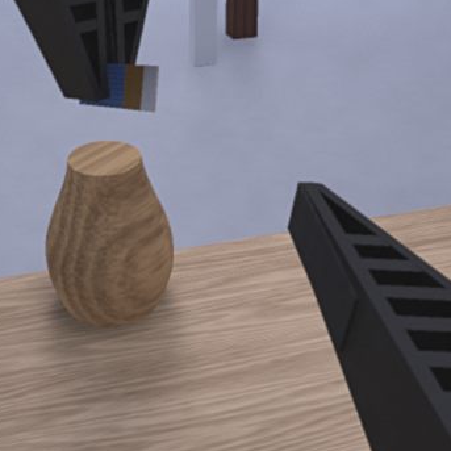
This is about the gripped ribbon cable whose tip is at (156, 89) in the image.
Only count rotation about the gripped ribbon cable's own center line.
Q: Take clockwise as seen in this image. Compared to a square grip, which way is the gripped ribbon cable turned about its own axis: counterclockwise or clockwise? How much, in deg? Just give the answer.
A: clockwise, 17°

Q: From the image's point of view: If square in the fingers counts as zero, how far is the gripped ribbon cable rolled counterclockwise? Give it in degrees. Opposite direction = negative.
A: -17

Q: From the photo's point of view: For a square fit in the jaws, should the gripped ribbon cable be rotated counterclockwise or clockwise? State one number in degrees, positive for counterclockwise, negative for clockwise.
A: 17

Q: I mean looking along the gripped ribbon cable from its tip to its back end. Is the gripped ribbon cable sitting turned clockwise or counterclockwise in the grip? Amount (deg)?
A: clockwise, 17°
